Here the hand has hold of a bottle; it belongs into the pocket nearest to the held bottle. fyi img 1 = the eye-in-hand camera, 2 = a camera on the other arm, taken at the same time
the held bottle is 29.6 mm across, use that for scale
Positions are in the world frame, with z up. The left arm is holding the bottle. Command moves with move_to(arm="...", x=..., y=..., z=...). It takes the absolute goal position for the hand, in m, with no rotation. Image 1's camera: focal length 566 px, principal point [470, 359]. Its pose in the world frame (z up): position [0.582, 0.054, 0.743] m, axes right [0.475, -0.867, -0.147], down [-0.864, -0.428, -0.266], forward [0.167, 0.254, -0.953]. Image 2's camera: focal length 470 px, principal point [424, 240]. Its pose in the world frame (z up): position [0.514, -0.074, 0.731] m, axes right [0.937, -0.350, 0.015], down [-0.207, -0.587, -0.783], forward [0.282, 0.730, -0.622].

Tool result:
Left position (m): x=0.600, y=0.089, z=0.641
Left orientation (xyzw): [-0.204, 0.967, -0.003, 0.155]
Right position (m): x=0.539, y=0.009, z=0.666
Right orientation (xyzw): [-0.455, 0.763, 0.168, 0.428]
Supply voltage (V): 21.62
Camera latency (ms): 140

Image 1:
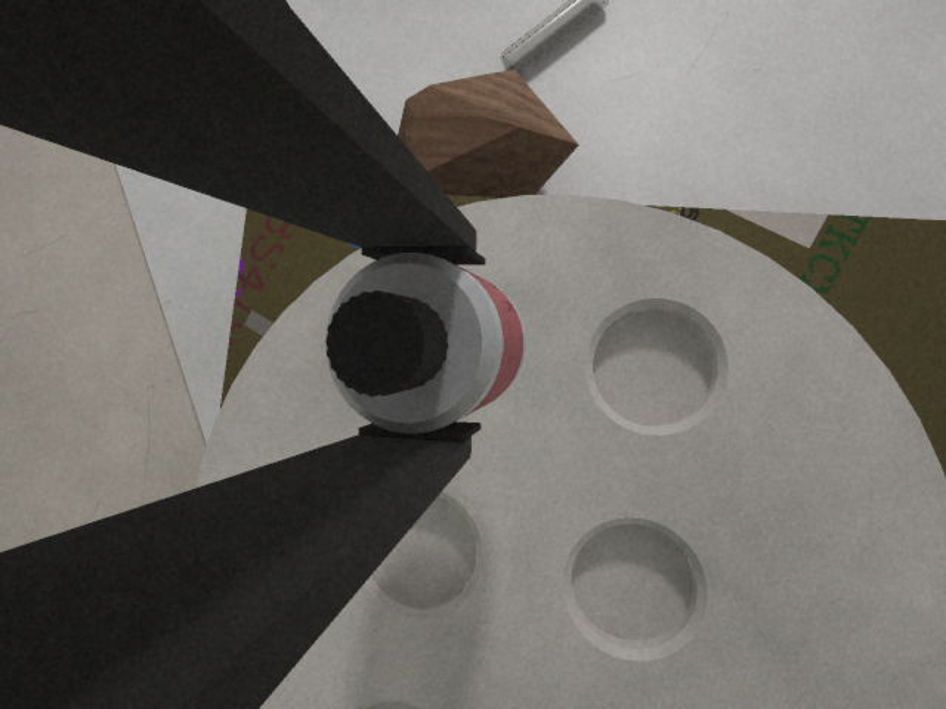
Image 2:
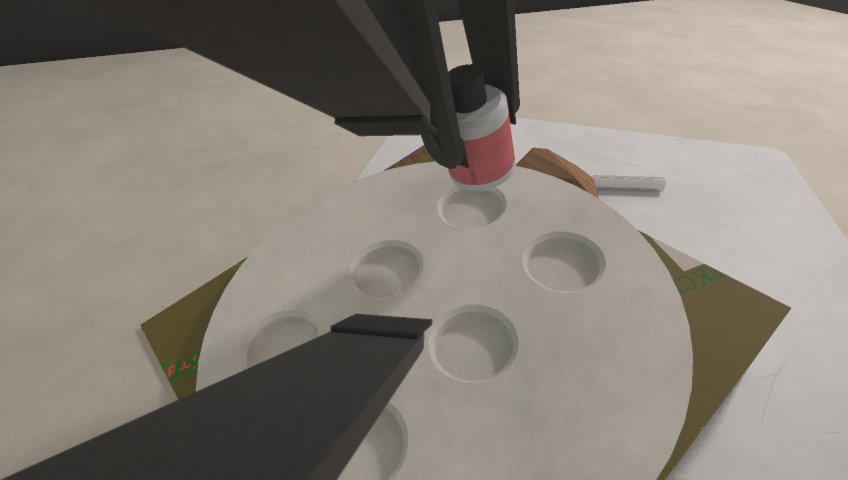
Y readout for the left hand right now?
0.089
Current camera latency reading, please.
140 ms
